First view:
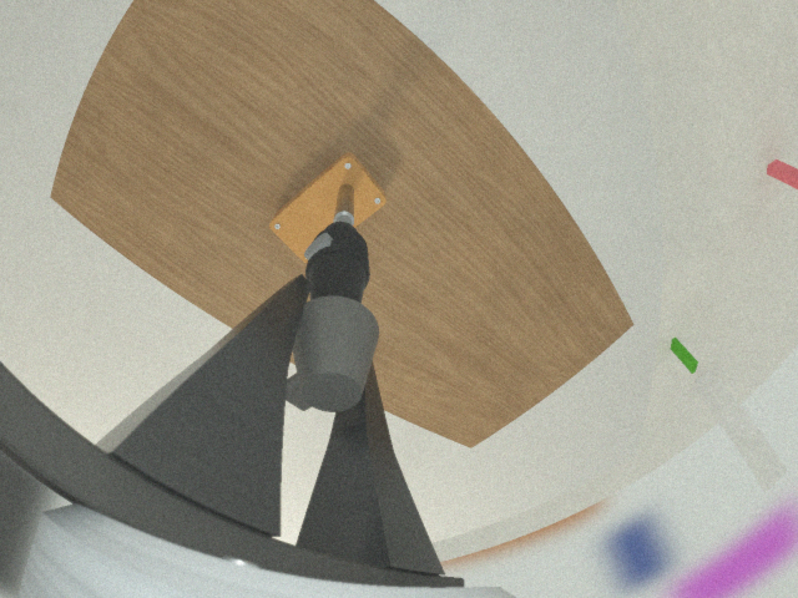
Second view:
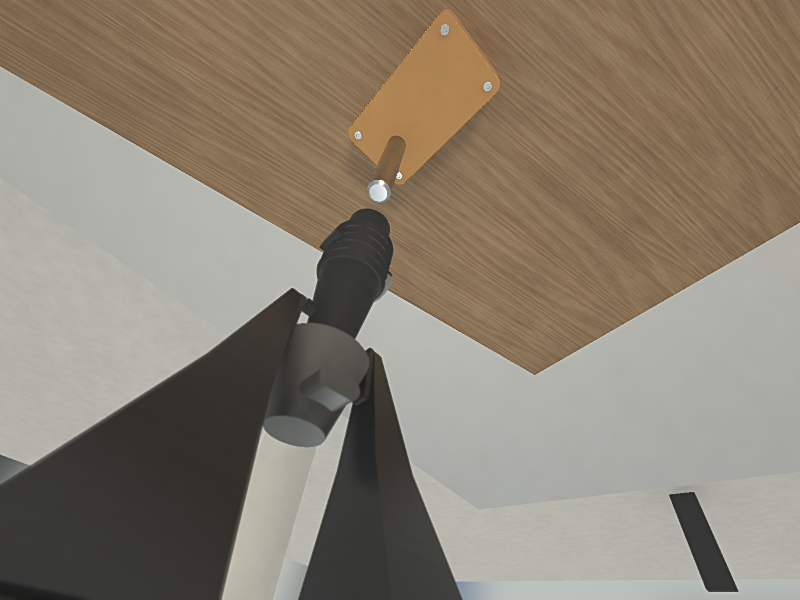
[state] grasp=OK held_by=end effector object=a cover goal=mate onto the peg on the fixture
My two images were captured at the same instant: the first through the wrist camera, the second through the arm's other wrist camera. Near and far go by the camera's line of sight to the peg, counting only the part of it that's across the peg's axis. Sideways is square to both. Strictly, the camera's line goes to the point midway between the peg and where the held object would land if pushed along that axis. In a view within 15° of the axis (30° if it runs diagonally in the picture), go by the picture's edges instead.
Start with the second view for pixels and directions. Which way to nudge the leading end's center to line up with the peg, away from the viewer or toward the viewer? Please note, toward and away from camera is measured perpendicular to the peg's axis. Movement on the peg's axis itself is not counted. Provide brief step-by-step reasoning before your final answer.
The second view: leading end at [369, 227], peg at [378, 193]
The first view: leading end at [340, 238], peg at [343, 222]
Let g be the gap along the axis, d the offset away from the second view's camera, and s the offset to the right in the second view
s ≈ 1.6 mm
In the second view it looks 12.7 mm out along the axis: 0.46 g + 0.89 d - 0.01 s = 12.7
In the first view it looks 7.0 mm out along the axis: 0.35 g - 0.86 d - 0.38 s = 7.0
Solving: g = 25.0 mm, d = 1.3 mm
Final answer: Toward
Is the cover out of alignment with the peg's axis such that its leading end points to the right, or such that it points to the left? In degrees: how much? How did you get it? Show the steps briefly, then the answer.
Leading end at [369, 227]
50 mm back along its center line: [334, 321]
If it were straight, that would be at [334, 321]
The difference has a component of 0.0 px to the right
At about 3.71 px/mm, that's 0.0 / 3.71 = 0.0 mm
Its back end leans asin(0.0 / 50) = 0° that way
Final answer: 0°
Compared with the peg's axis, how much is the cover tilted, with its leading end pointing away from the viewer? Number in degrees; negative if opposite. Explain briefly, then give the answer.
If it were straight, the cover would be seen about 33° from end-on
It's seen about 33° from end-on
Its back end leans 33 - 33 = 0°
Final answer: 0
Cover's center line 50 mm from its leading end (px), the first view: [335, 307]
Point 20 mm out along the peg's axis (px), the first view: [342, 238]
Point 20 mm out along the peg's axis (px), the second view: [369, 216]
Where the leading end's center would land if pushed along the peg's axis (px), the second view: [380, 197]
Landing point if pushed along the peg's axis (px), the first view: [342, 218]
